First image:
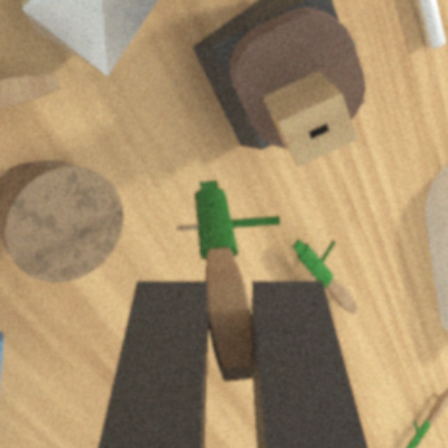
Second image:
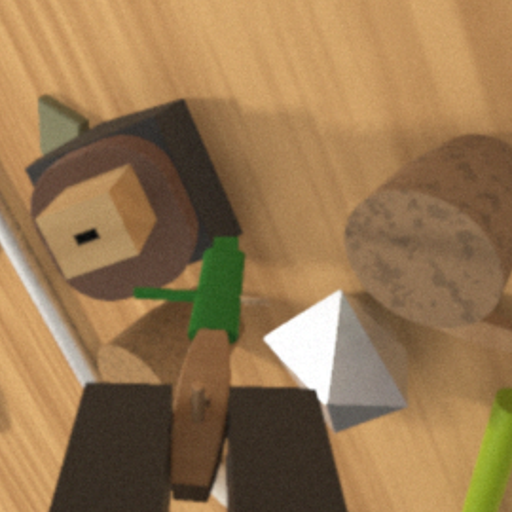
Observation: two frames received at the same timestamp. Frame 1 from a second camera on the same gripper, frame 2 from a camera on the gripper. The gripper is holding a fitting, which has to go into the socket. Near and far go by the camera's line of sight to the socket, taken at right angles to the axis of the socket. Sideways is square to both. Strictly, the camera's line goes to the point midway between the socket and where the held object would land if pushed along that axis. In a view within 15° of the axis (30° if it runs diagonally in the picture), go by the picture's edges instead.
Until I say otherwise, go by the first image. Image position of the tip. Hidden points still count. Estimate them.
[208, 183]
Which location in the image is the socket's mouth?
[319, 131]
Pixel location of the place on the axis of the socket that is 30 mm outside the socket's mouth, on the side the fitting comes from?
[368, 197]
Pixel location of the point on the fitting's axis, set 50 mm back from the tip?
[236, 365]
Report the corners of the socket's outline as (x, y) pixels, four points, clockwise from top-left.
[308, 132], [326, 123], [329, 130], [311, 138]
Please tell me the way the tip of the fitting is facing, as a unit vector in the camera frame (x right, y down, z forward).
[-0.10, -0.39, 0.92]
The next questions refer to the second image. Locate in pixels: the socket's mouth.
[86, 236]
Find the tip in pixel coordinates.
[226, 240]
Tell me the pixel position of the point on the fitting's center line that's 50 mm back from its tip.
[191, 481]
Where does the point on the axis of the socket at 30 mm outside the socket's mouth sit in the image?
[26, 317]
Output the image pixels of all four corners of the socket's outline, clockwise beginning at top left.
[74, 236], [94, 228], [99, 237], [78, 245]
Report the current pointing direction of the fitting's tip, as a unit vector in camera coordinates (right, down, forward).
[0.13, -0.40, 0.91]
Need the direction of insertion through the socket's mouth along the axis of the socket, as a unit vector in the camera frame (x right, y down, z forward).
[0.16, -0.34, 0.93]
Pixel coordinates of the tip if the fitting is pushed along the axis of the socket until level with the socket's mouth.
[232, 216]
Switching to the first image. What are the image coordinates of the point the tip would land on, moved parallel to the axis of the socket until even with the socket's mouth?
[204, 161]
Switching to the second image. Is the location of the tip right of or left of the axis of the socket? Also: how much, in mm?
right, 22.6 mm
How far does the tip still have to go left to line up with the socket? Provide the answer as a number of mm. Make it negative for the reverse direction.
22.6
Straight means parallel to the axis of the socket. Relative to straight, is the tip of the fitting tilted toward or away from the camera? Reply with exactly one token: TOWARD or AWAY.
TOWARD
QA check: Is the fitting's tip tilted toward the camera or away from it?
The tip is tilted 3° toward the camera.
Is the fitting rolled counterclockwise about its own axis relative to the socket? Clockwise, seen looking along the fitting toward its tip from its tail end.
no
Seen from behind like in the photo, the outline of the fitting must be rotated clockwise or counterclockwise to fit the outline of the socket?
counterclockwise
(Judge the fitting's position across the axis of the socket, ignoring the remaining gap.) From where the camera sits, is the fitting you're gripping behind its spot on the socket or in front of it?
In front
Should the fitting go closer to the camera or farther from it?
Farther
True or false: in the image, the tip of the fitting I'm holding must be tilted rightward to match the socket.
True
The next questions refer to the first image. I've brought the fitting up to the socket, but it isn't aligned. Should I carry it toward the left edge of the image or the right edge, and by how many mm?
The right edge, 28.0 mm
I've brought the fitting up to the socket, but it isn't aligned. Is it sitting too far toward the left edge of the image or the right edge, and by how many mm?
The left edge, 28.0 mm
